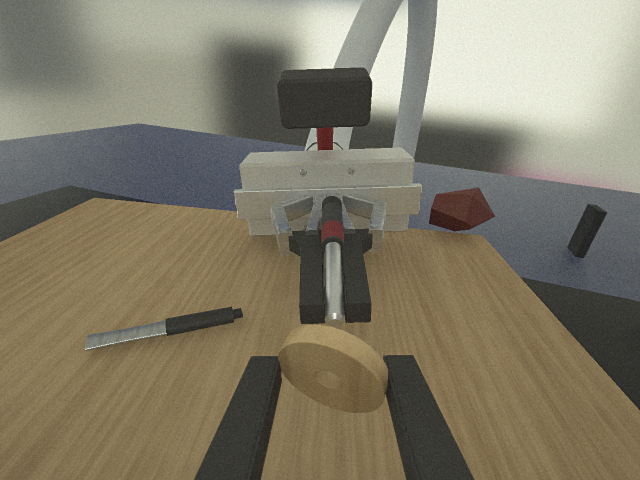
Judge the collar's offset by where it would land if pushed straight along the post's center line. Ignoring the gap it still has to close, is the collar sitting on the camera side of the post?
Yes

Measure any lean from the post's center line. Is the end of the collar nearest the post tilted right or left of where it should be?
right

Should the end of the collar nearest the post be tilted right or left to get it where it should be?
left
